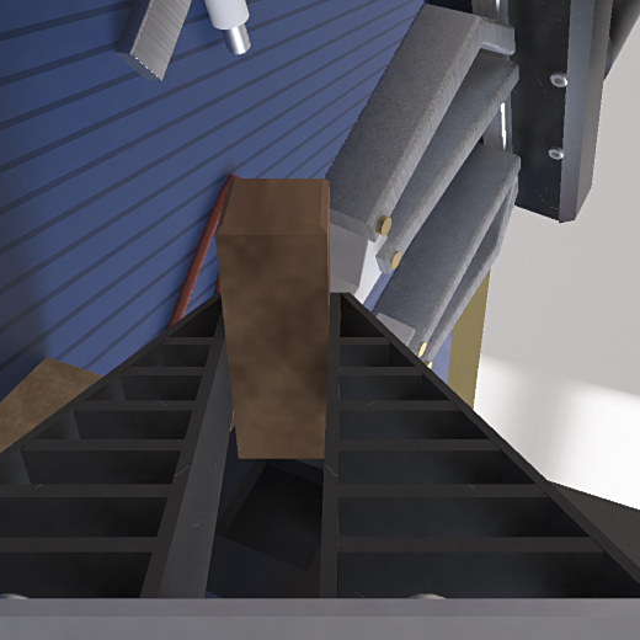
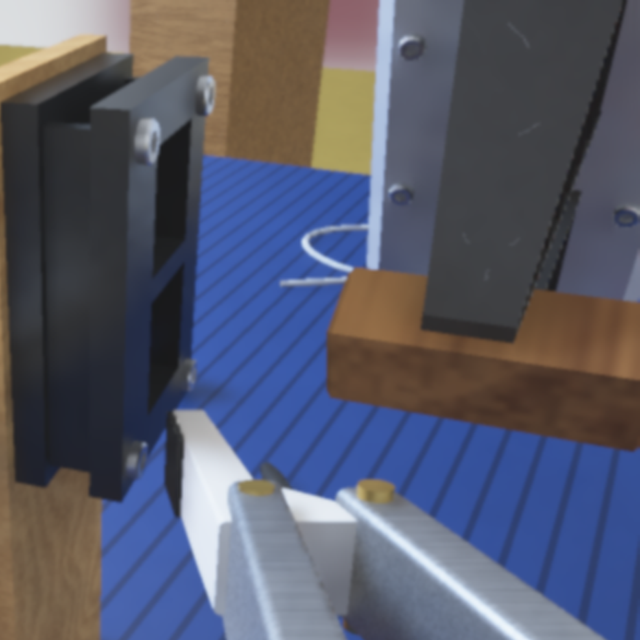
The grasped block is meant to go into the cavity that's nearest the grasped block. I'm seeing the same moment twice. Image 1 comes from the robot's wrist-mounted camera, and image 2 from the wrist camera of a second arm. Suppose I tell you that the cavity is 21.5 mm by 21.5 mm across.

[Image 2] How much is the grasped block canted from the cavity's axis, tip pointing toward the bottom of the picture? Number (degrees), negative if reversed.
-1

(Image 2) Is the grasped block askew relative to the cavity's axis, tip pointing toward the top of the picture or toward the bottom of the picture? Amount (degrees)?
up, 1°

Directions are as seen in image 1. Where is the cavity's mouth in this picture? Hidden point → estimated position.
(283, 505)

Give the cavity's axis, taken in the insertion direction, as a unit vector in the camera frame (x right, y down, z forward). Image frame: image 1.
[0.05, 0.82, 0.56]

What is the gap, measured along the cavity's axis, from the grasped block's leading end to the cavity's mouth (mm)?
29 mm

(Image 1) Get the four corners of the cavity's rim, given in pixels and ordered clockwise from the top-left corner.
(262, 448), (351, 478), (307, 571), (212, 532)

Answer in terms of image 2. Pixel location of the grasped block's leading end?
(336, 332)

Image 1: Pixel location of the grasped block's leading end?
(287, 426)

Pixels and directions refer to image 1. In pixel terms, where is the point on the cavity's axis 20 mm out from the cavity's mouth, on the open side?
(273, 444)

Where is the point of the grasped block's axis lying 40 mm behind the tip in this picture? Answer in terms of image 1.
(277, 242)

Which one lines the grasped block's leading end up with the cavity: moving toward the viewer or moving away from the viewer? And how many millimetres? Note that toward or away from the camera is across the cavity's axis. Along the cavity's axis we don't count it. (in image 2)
away, 1 mm

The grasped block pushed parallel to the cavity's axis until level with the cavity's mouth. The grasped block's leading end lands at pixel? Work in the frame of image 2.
(169, 310)

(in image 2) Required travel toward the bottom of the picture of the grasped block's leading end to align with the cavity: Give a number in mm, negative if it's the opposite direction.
5

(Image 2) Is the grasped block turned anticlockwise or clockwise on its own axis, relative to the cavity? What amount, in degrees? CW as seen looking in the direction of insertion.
anticlockwise, 23°

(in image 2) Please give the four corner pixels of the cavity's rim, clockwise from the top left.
(184, 261), (178, 367), (147, 417), (151, 303)

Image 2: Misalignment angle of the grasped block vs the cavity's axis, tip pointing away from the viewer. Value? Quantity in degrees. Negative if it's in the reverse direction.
5

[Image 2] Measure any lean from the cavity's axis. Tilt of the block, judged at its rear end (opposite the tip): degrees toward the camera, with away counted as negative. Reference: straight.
5°

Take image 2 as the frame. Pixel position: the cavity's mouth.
(166, 337)

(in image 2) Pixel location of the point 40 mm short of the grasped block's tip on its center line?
(601, 372)

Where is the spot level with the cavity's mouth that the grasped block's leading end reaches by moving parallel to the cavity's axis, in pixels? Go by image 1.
(301, 518)
